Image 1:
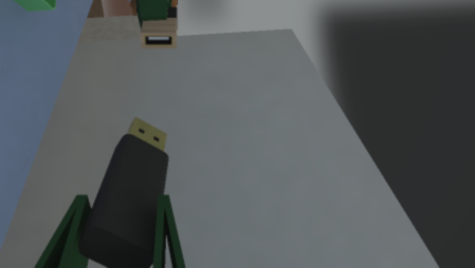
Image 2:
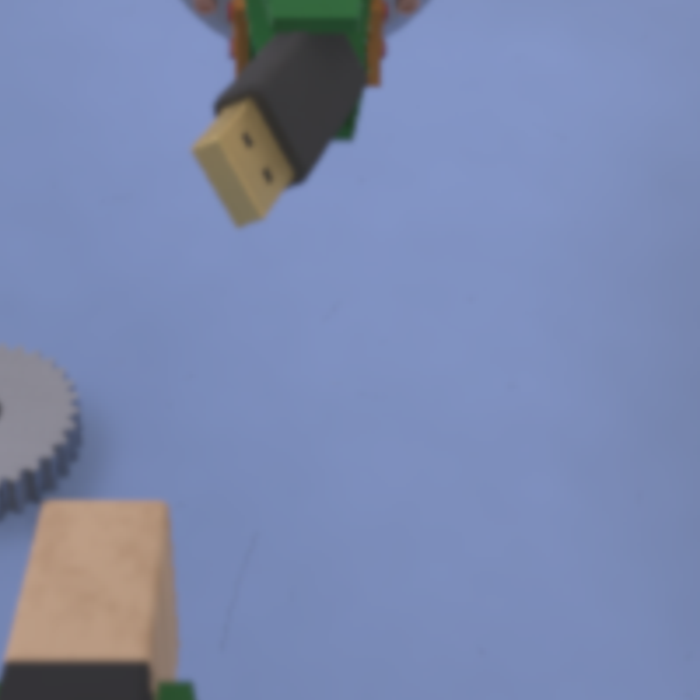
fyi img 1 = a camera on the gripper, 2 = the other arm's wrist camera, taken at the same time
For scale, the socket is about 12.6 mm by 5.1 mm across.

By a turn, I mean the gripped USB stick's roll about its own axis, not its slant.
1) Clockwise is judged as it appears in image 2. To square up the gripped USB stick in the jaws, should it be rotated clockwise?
Yes
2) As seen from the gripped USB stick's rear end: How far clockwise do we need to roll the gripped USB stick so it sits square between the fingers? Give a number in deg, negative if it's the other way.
-31
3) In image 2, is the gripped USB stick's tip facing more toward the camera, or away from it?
Toward
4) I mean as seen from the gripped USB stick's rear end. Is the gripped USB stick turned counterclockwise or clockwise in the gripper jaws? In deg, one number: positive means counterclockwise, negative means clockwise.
-31
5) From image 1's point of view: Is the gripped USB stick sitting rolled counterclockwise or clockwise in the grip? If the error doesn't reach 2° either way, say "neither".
Clockwise
